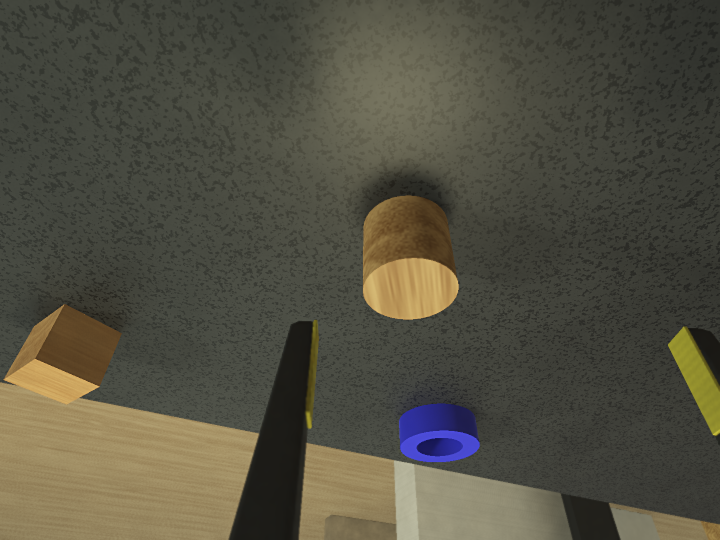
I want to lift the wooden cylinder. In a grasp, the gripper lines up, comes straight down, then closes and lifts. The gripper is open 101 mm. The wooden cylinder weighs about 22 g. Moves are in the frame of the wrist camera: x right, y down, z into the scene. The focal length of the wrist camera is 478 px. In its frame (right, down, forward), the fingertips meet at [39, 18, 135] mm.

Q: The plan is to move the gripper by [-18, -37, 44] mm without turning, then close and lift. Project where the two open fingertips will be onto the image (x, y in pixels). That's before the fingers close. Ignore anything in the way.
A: [279, 215] and [548, 220]

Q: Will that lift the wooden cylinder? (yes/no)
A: no
